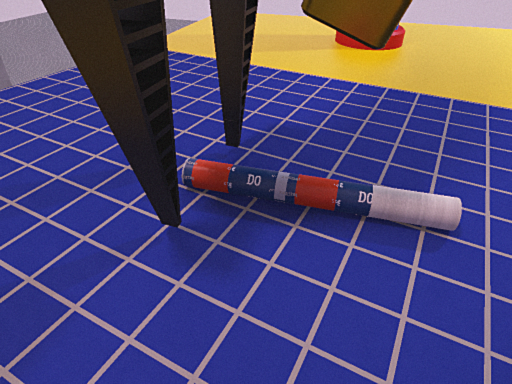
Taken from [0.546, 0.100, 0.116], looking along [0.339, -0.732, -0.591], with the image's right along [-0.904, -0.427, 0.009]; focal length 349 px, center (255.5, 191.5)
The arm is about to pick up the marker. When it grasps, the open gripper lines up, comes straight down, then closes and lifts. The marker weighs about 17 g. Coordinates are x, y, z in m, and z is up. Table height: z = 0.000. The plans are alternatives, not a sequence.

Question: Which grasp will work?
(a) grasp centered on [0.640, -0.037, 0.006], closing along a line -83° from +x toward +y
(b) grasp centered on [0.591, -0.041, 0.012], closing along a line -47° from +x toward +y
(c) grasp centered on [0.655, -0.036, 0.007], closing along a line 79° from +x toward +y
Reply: (a)
